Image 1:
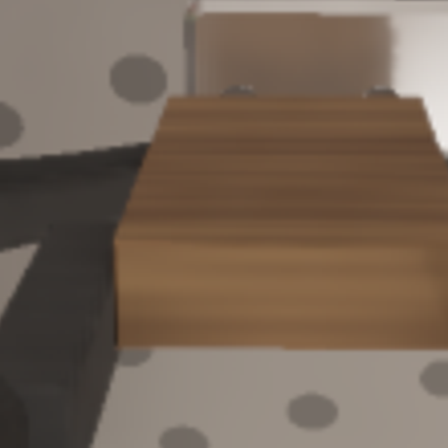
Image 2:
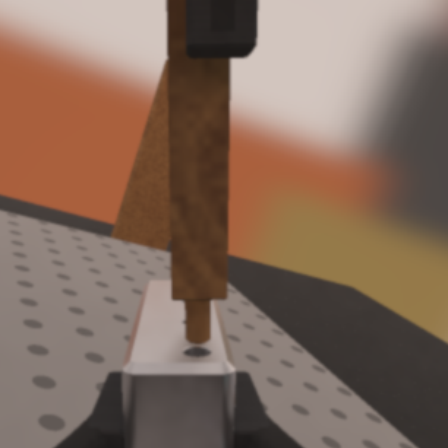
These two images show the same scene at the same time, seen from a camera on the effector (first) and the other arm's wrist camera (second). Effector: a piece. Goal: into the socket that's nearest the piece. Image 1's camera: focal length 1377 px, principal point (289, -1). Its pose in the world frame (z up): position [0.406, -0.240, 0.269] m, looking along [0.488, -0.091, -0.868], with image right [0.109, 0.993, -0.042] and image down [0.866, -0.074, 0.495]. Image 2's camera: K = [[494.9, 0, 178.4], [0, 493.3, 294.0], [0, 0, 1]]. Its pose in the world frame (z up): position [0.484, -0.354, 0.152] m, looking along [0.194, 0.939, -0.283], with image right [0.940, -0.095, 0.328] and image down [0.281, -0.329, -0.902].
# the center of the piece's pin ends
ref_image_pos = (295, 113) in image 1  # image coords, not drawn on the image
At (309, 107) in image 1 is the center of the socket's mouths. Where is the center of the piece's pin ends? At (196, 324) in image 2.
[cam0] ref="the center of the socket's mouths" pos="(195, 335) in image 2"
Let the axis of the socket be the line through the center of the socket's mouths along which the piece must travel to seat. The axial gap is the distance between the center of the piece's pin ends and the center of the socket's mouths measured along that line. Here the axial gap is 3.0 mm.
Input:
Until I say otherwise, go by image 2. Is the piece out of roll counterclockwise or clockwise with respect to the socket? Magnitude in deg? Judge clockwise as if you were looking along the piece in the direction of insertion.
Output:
0°

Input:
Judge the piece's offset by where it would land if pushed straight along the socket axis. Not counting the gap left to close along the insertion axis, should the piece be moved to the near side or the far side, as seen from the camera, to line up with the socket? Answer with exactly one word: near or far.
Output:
far

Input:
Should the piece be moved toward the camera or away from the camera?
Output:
away from the camera

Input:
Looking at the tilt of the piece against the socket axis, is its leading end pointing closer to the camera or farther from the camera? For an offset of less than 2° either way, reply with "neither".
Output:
neither
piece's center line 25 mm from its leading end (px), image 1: (295, 168)
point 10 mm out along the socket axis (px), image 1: (310, 127)
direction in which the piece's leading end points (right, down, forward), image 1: [0.01, -0.17, 0.99]
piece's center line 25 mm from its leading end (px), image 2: (196, 207)
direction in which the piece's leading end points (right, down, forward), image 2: [0.01, 0.96, 0.26]
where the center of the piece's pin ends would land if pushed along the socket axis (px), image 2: (196, 338)
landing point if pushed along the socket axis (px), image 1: (295, 107)

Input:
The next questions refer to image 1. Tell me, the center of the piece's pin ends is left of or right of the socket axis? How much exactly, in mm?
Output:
1.9 mm left
